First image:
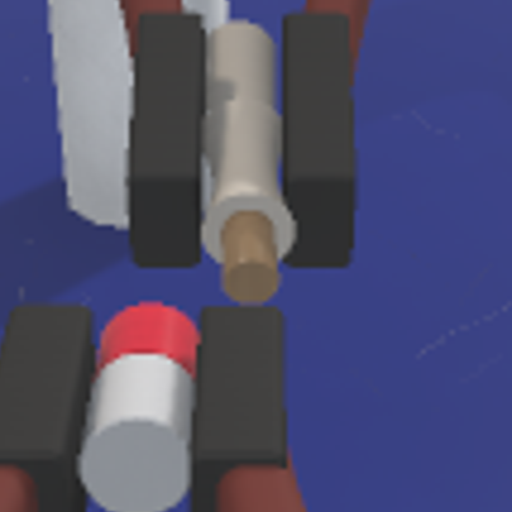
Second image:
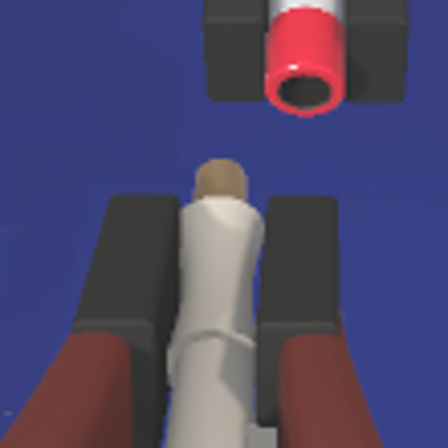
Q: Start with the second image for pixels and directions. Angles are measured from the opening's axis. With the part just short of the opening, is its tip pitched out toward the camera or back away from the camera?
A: Back away from the camera
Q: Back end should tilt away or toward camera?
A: away
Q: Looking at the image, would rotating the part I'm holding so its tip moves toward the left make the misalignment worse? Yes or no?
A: Yes
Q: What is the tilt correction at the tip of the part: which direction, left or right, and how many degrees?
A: Right, 2°
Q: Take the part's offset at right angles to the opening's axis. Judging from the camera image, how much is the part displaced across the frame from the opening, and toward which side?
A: 11 mm toward the left
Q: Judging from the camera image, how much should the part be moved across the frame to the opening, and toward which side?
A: 11 mm toward the right
